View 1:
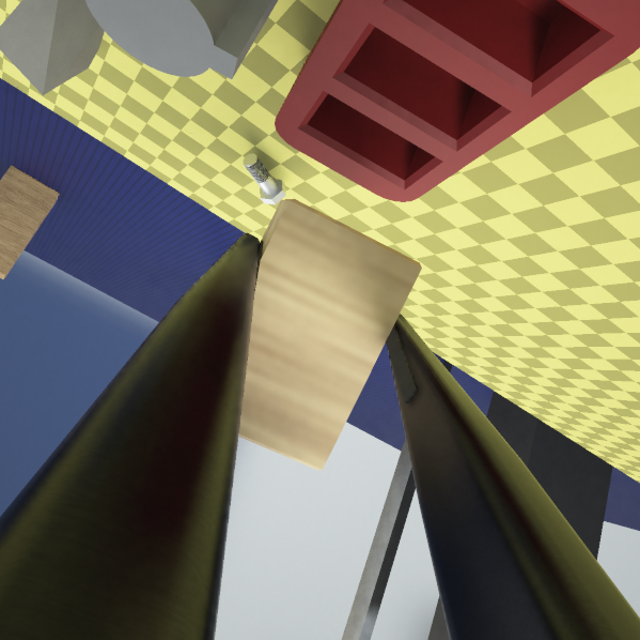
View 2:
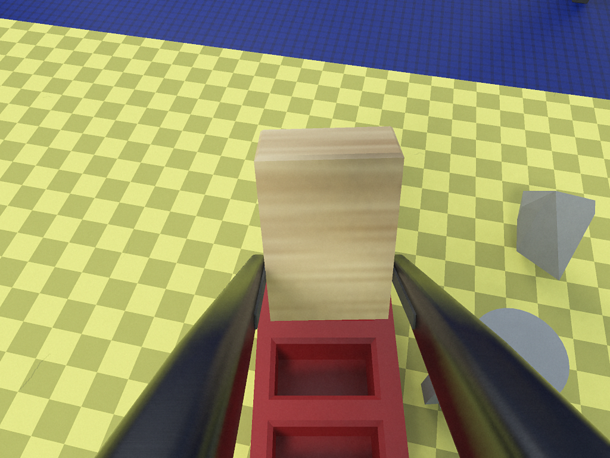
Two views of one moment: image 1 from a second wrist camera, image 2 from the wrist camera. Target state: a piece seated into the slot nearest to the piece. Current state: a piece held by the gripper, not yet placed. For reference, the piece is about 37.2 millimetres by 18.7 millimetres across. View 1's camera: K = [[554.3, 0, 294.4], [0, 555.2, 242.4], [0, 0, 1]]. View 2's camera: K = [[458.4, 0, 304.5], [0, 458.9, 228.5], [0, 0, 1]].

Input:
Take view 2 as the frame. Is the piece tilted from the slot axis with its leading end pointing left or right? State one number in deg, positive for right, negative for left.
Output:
5
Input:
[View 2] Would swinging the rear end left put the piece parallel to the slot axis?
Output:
No
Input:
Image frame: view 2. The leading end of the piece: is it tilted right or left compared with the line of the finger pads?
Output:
Right
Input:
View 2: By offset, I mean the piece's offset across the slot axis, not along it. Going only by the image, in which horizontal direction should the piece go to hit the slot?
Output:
Rightward
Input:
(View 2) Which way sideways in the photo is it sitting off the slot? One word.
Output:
left
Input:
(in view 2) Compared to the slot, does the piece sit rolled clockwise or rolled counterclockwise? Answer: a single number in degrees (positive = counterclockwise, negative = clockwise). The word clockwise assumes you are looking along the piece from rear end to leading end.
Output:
0
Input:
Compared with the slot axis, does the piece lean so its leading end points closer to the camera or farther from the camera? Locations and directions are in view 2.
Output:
Closer
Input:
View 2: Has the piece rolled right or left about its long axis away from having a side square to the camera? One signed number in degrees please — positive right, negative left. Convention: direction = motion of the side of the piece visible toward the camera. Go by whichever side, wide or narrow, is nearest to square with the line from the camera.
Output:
2
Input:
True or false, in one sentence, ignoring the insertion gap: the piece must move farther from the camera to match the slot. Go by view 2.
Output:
False, it must not move farther from the camera.
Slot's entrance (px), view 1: (417, 93)
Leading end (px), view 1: (349, 229)
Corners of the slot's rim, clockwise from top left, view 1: (372, 32), (500, 111), (455, 145), (340, 77)
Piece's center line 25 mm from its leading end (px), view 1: (307, 316)
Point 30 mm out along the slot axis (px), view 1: (381, 182)
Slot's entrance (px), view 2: (324, 367)
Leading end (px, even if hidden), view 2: (328, 301)
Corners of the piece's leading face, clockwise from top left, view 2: (276, 285), (377, 283), (384, 318), (273, 320)
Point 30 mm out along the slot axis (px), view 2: (327, 341)
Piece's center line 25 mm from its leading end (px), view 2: (327, 241)
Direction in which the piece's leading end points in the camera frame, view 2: [0.03, 0.82, 0.57]
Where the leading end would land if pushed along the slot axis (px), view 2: (323, 343)
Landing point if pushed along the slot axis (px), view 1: (399, 111)
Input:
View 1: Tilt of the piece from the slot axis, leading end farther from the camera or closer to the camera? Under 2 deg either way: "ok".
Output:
Closer
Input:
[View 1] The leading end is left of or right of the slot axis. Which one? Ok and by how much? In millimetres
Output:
2.7 mm left
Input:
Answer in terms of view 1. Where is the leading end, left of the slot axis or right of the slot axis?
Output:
Left
